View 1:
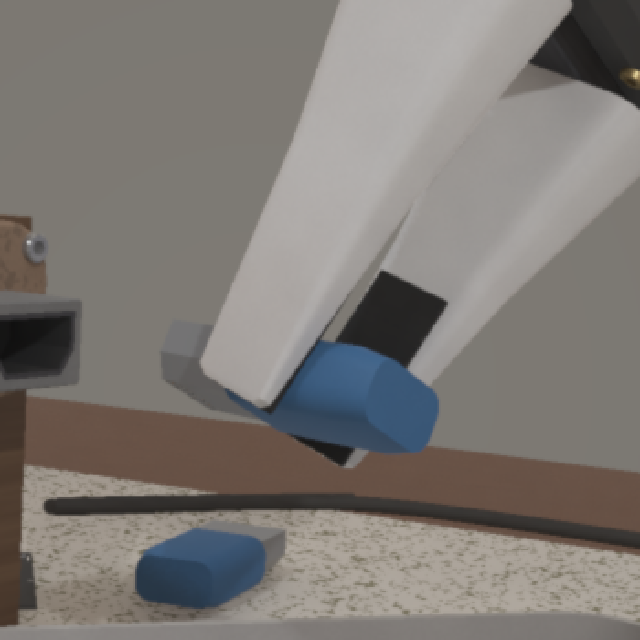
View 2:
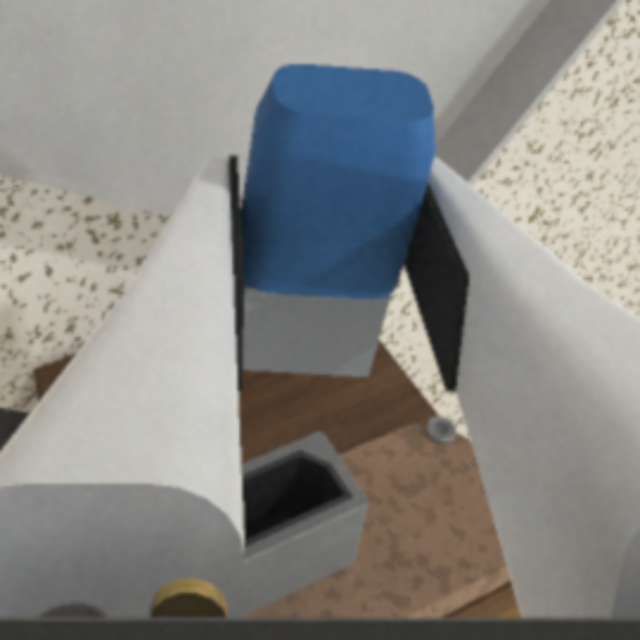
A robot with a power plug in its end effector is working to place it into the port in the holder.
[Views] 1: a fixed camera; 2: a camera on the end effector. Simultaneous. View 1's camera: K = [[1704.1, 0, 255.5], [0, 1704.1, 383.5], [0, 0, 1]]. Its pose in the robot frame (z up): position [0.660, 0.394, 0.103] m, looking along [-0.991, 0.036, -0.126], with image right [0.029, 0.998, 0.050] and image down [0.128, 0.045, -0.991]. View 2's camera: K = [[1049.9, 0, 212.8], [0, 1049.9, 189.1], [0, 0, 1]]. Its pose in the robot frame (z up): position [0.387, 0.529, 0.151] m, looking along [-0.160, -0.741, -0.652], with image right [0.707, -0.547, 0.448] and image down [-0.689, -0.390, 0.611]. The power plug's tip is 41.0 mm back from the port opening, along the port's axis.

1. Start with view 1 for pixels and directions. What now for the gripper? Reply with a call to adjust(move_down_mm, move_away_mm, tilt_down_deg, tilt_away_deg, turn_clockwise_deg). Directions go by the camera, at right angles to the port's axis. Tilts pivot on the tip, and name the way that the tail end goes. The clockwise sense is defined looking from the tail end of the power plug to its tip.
adjust(0.0, 0.0, -2, 5, -27)
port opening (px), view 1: (34, 345)
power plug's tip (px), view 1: (195, 368)
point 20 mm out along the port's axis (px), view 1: (109, 356)
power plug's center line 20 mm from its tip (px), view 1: (278, 383)
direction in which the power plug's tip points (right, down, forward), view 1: [-0.74, -0.14, 0.66]
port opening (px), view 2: (280, 493)
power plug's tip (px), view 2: (298, 348)
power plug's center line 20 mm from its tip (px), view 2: (318, 252)
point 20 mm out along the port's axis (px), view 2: (288, 428)
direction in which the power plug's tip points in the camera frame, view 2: [-0.09, 0.77, 0.63]
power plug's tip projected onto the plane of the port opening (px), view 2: (280, 493)
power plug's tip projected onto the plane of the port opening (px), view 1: (34, 345)
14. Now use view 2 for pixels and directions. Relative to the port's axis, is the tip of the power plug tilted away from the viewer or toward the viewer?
toward
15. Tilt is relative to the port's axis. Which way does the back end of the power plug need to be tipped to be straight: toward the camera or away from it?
The back end needs to be tipped toward the camera.
